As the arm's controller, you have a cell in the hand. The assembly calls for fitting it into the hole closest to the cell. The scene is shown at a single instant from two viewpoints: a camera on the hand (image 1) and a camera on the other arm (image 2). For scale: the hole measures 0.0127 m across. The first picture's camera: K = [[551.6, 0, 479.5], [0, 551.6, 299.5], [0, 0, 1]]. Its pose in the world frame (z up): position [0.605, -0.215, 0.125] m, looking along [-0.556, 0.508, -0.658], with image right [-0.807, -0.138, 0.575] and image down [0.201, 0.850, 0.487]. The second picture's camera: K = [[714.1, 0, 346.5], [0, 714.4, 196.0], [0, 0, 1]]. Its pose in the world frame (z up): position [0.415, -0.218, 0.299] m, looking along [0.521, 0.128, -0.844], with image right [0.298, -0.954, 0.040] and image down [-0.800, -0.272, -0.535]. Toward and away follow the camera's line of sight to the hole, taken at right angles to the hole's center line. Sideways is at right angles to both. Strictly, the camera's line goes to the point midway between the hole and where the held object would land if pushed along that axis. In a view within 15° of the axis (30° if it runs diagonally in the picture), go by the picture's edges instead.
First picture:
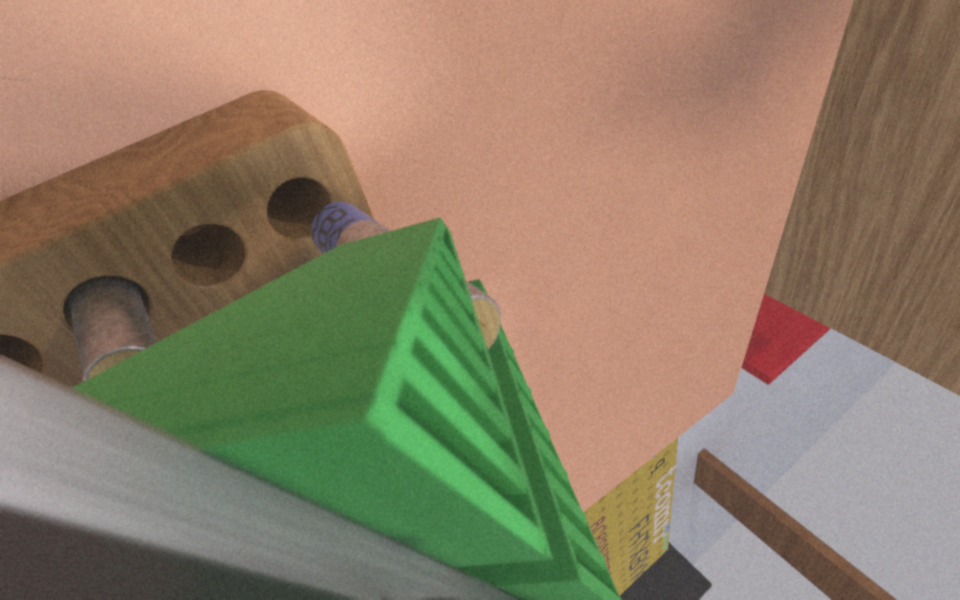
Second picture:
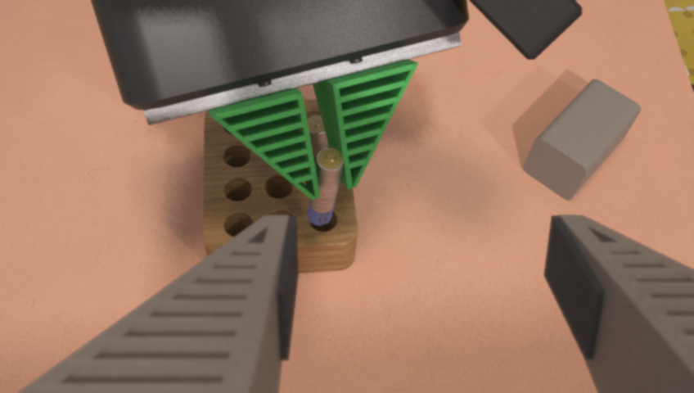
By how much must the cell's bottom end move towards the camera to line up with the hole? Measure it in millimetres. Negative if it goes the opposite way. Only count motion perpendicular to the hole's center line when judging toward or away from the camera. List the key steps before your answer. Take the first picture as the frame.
The first picture: leading end at (337, 228), hole at (300, 209)
The second picture: leading end at (319, 215), hole at (323, 218)
Let g be the gap along the axis, d the offset away from the first picture's camera, and s the offset to the right in the first picture
s ≈ 2.5 mm
In the first picture it looks 6.8 mm out along the axis: 0.5 g + 0.87 d - 0.02 s = 6.8
In the second picture it looks 1.6 mm out along the axis: 0.51 g - 0.33 d - 0.8 s = 1.6
Solving: g = 8.9 mm, d = 2.8 mm
Answer: 2.8
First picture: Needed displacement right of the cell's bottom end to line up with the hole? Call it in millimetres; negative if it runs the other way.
-2.5
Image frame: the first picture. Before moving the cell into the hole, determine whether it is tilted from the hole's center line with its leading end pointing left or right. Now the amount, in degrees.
4° left
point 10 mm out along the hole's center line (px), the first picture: (320, 230)
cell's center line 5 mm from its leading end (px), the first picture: (348, 236)
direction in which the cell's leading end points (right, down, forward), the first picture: [-0.59, -0.40, 0.70]
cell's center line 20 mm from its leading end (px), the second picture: (323, 191)
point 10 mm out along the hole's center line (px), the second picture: (323, 207)
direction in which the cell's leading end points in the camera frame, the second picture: [-0.13, 0.51, 0.85]
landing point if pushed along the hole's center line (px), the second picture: (319, 225)
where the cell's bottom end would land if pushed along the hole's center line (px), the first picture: (319, 210)
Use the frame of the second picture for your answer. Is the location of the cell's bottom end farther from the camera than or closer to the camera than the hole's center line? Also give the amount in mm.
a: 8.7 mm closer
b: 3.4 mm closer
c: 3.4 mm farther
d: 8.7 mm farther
b
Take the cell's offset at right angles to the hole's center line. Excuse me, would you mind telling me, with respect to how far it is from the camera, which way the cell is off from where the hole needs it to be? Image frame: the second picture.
Too near the camera
